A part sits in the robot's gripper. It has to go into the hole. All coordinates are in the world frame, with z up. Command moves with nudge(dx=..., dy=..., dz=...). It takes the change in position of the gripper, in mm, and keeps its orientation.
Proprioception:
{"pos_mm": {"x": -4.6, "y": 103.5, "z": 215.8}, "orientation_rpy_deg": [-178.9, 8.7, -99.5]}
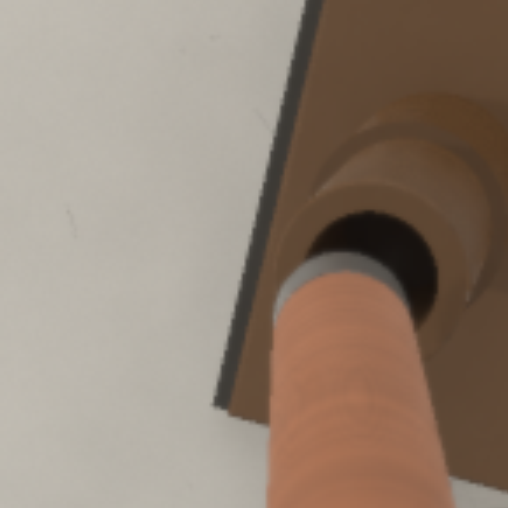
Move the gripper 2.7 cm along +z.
nudge(dx=0.0, dy=0.0, dz=27.0)
